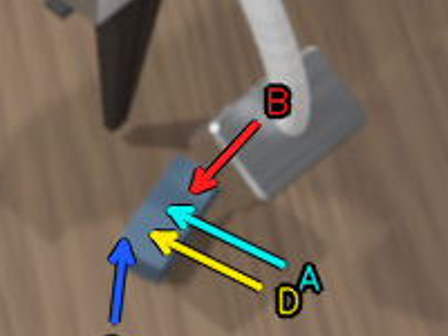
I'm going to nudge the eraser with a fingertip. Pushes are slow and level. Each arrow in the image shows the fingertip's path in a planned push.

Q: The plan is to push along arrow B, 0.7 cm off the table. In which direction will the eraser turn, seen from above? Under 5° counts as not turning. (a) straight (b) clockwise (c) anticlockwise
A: a
